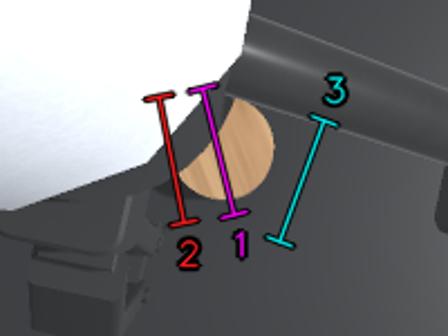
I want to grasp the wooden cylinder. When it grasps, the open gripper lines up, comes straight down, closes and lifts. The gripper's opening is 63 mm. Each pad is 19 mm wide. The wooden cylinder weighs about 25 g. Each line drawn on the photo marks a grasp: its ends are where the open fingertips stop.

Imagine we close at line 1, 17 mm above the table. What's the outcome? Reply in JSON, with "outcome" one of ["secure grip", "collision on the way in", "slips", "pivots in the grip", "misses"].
{"outcome": "secure grip"}
